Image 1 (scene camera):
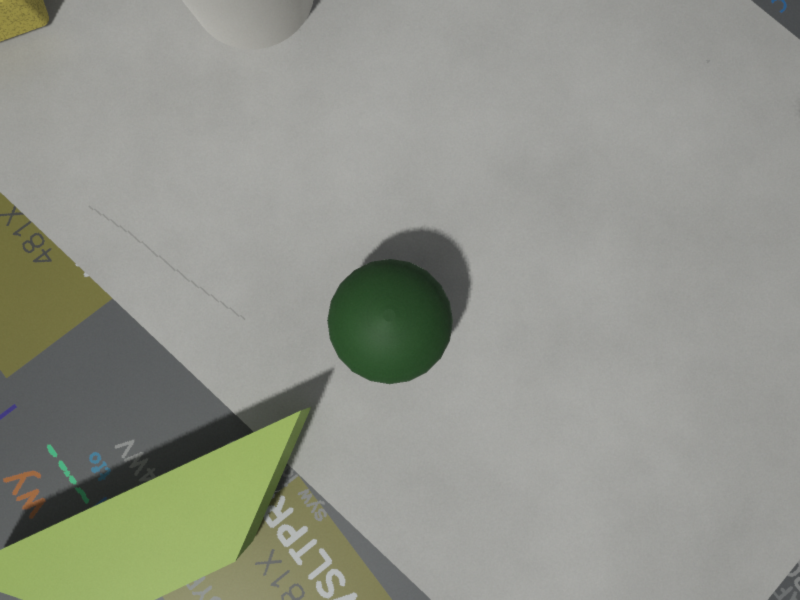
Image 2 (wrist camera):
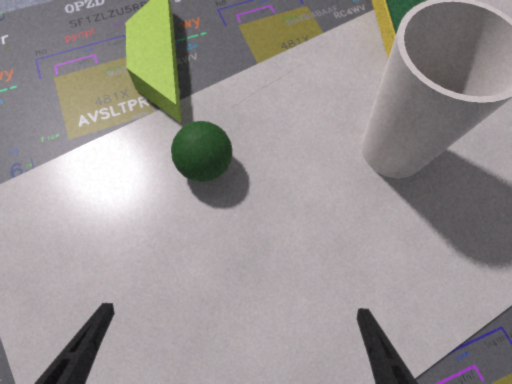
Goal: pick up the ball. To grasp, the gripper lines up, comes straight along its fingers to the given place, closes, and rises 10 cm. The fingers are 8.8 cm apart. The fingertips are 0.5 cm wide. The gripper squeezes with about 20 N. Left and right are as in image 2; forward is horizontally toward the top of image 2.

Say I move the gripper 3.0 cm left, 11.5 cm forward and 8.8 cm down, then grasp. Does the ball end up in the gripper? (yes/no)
yes
